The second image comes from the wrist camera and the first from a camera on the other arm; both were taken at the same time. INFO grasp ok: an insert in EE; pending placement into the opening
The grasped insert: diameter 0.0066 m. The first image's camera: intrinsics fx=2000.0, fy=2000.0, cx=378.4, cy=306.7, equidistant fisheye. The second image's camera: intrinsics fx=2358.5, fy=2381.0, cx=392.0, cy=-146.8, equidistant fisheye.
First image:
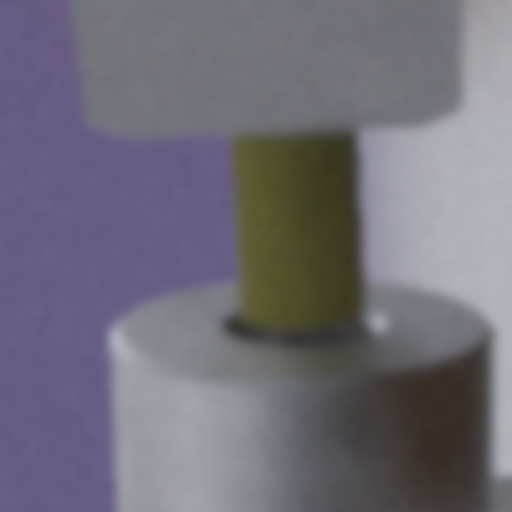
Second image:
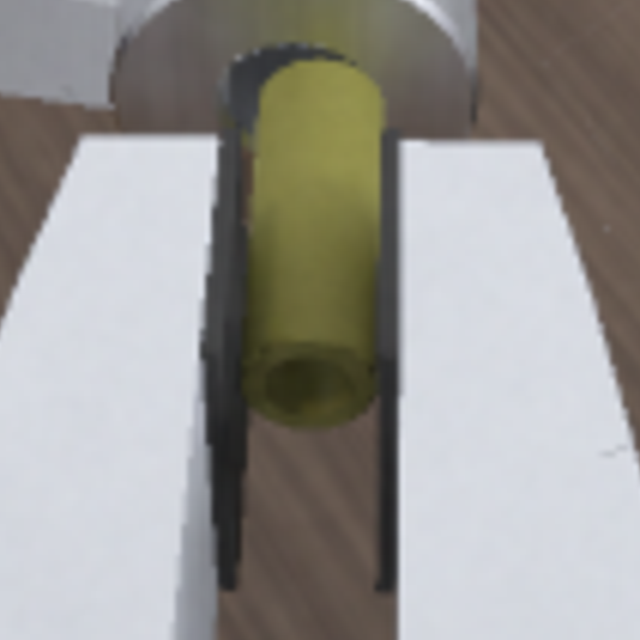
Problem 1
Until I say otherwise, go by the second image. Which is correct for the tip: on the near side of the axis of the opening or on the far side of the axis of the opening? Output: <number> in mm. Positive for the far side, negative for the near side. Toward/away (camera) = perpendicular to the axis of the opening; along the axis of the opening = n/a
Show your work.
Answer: The second image: tip at (321, 106), opening at (293, 103)
The first image: tip at (303, 310), opening at (302, 324)
Let g be the gap along the axis, d the offset away from the second image's camera, and s the offset to the right in the second image
s ≈ 1.4 mm
In the second image it looks 0.1 mm out along the axis: 0.69 g + 0.72 d - 0.01 s = 0.1
In the first image it looks 0.7 mm out along the axis: 0.96 g - 0.02 d + 0.27 s = 0.7
Solving: g = 0.3 mm, d = -0.2 mm
So: -0.2

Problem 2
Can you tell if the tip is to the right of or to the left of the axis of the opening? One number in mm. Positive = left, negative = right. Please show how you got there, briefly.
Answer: Tip at (321, 106), opening at (293, 103)
Gap along the axis ≈ 0.3 mm
Pushed straight in, it lands at (321, 102)
Its miss has a component of 27.5 px right
Scale that way ≈ 18.98 px/mm
Offset = 27.5 / 18.98 = 1.4 mm
So: -1.4

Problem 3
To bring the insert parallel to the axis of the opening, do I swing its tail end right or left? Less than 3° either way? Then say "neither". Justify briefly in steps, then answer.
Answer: Tip at (321, 106)
10 mm back along its center line: (314, 242)
If it were straight, that would be at (318, 248)
The difference has a component of 4.2 px left
At about 20.23 px/mm, that's 4.2 / 20.23 = 0.2 mm
Its tail end leans asin(0.2 / 10) = 1° that way, so its tip points right
So: neither

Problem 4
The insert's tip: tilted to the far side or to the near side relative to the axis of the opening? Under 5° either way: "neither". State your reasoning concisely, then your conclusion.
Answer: If it were straight, the insert would be seen about 44° from end-on
It's seen about 42° from end-on
Its tail end leans 44 - 42 = 2° to the near side, so its tip points to the far side
So: neither
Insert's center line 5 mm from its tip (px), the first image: (298, 216)
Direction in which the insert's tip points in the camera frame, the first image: [0.04, 0.96, 0.28]
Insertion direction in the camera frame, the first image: [0.00, 0.96, 0.26]
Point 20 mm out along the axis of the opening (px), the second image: (285, 402)
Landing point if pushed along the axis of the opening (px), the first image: (303, 316)

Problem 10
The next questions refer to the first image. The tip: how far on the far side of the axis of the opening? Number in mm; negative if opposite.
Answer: 1.4
